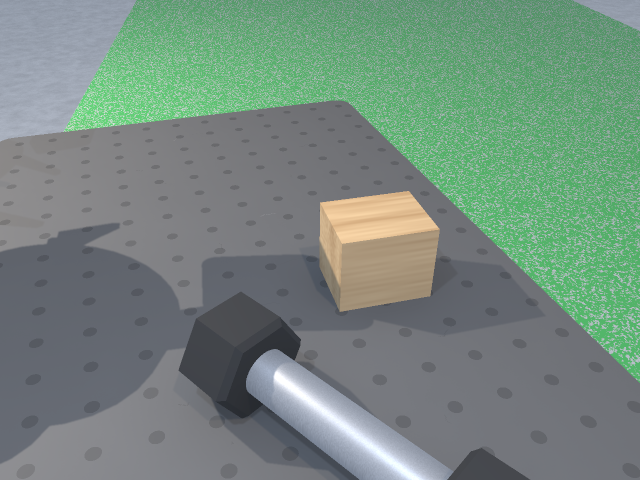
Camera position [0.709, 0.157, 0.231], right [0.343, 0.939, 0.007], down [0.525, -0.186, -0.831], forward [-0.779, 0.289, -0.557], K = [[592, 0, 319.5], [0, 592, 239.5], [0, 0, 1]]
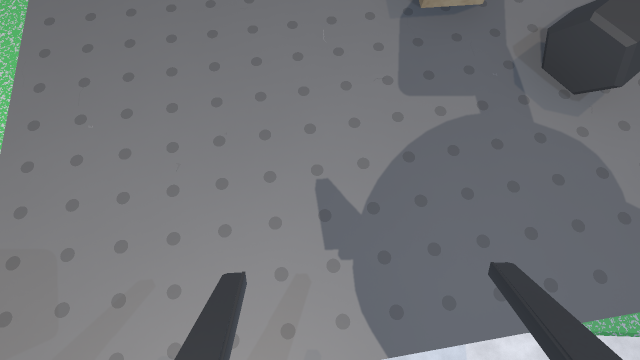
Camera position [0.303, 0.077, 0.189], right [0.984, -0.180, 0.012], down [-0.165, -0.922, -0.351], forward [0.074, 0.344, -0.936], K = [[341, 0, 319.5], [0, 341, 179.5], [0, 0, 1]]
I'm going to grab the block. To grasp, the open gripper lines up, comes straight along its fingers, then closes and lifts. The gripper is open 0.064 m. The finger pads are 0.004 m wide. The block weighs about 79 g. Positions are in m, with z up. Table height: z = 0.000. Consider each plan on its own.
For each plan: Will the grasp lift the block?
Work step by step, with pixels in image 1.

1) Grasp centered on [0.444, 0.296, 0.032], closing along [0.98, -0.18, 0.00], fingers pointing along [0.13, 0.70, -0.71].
Open fingertips: [369, 213] and [396, 271]
Their height above the table: 0.032 m
Way in: clear.
The fingers overlap it by 0.026 m from their tips.
Width at the pads: 0.048 m
Once gripped, the pads press on it about 5° from head-on.
Weight: about 79 g
Center of mass: [375, 249]
The pads can hold that.
Answer: Yes

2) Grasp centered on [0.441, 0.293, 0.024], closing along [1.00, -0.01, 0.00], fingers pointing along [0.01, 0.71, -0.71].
Open fingertips: [355, 223] and [397, 280]
Their height above the table: 0.024 m
Way in: clear.
The fingers overlap it by 0.037 m from their tips.
Width at the pads: 0.047 m
Once gripped, the pads press on it head-on.
Weight: about 79 g
Center of mass: [375, 249]
The pads can hold that.
Answer: Yes

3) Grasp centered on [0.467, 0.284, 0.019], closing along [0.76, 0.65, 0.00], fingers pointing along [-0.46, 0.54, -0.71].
Open fingertips: [330, 267] and [431, 301]
Their height above the table: 0.019 m
Way in: a finger hits the block at [331, 264].
Answer: No

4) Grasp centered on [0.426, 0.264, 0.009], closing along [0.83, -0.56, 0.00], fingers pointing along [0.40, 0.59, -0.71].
Open fingertips: [309, 295] and [333, 237]
Their height above the table: 0.009 m
Way in: clear.
The fingers overlap it by 0.008 m from their tips.
They meet a corner or a slope.
That's too steep for friction to hold.
Answer: No

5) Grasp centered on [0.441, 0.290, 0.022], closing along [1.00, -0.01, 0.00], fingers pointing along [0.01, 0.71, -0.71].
Open fingertips: [351, 227] and [393, 284]
Their height above the table: 0.022 m
Way in: clear.
The fingers overlap it by 0.039 m from their tips.
Width at the pads: 0.047 m
Once gripped, the pads press on it head-on.
Weight: about 79 g
Center of mass: [375, 249]
The pads can hold that.
Answer: Yes
